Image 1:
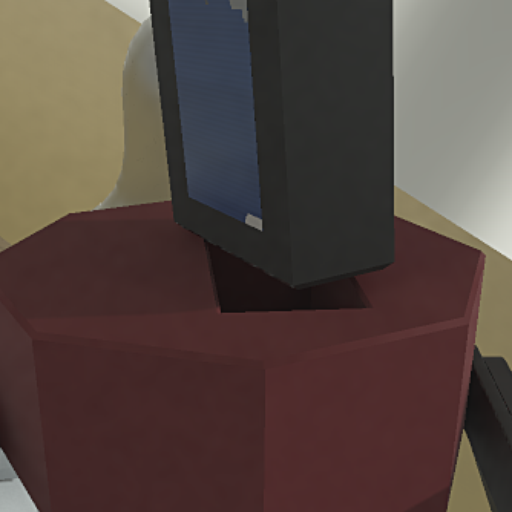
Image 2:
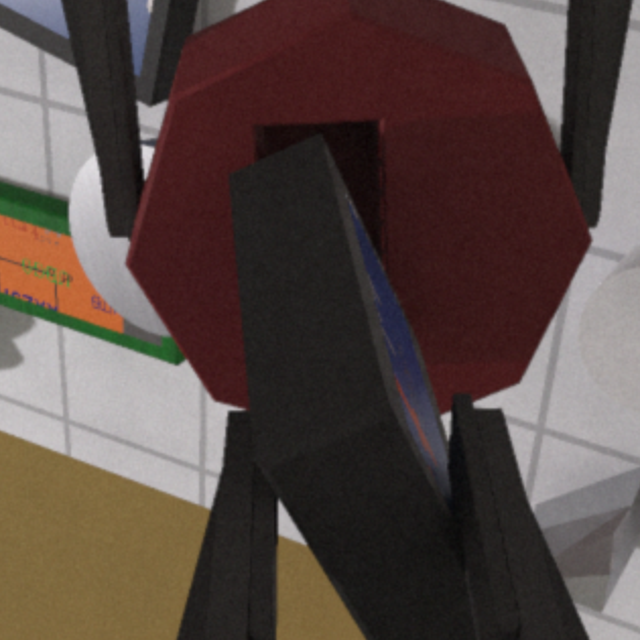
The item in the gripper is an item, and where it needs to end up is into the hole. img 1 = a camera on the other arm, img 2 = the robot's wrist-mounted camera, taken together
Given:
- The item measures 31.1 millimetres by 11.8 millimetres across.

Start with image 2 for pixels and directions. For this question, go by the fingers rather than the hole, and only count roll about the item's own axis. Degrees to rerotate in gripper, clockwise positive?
+24°

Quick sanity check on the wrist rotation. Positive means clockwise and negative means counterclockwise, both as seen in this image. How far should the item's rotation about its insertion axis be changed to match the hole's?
21°

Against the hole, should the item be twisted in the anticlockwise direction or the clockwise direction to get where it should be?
clockwise

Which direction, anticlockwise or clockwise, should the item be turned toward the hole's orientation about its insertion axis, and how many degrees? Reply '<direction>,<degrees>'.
clockwise,21

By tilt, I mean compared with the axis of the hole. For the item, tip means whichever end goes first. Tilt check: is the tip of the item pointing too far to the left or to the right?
left

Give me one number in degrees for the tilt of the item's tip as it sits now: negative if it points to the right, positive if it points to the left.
+4°
